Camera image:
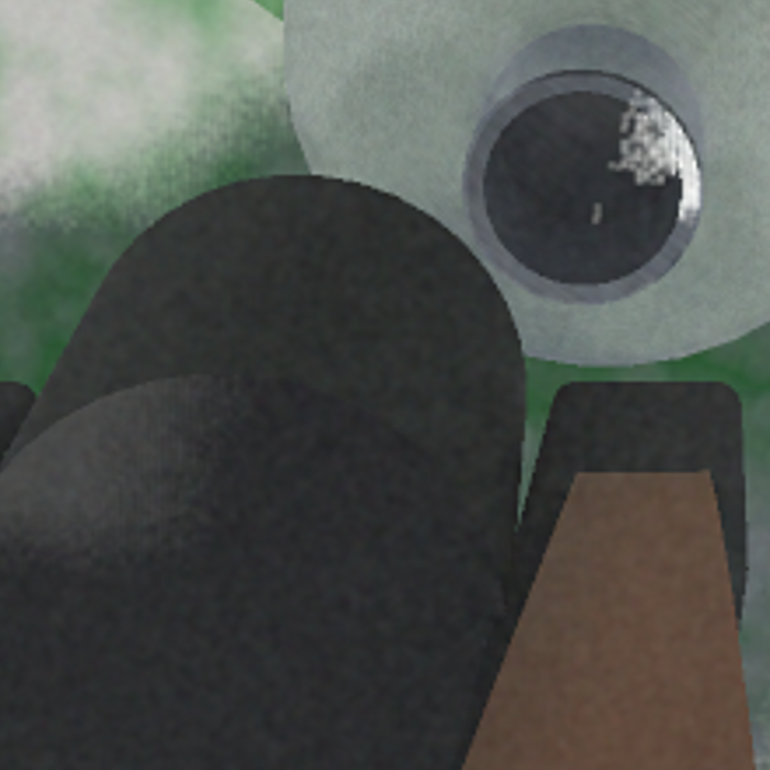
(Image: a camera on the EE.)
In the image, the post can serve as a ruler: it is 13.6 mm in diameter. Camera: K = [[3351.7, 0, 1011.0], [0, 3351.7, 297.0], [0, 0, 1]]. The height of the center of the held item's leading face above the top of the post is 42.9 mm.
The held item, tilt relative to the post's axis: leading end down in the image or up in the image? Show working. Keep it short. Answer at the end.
Leading end at [303, 388]
30 mm back along its center line: [228, 636]
If it were straight, that would be at [206, 595]
The difference has a component of 42.2 px down in the image
At about 27.23 px/mm, that's 42.2 / 27.23 = 1.5 mm
Its tail end leans asin(1.5 / 30) = 3° that way, so its leading end points up in the image
=> Up
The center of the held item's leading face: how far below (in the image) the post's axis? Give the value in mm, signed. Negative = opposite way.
0.7
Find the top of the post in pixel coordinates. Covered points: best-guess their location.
[583, 189]
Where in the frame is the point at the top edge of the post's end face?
[579, 69]
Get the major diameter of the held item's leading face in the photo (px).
452
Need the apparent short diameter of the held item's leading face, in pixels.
420
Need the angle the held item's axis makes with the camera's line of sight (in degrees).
18
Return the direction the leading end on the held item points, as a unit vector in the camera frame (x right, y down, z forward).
[-0.11, -0.27, 0.96]
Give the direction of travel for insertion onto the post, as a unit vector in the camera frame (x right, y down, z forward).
[-0.09, -0.22, 0.97]
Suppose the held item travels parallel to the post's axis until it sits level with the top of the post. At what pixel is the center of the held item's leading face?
[389, 203]
